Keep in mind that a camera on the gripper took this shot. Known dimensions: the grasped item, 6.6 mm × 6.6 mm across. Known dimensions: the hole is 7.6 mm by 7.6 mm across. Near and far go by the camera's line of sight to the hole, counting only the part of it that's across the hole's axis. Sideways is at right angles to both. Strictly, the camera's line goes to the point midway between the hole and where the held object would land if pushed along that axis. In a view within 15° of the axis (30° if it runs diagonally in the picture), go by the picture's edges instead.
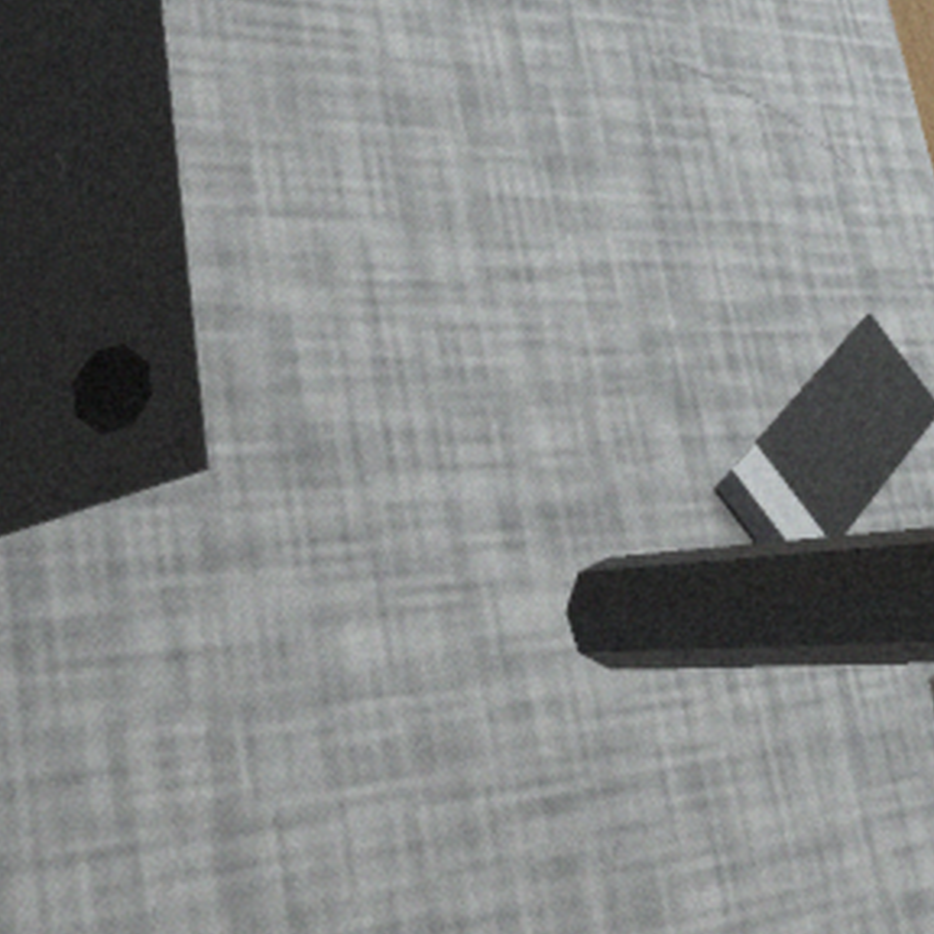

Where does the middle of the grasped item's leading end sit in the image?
(608, 613)
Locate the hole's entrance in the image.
(112, 389)
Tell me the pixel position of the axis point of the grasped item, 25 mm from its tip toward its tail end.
(885, 597)
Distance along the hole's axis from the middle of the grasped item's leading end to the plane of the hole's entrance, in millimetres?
64 mm
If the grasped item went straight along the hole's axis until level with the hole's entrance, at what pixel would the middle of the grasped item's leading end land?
(101, 418)
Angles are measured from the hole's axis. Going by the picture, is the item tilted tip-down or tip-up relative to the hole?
tip-down
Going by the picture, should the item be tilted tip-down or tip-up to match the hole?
tip-up
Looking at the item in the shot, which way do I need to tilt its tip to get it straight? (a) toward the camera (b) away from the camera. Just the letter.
a
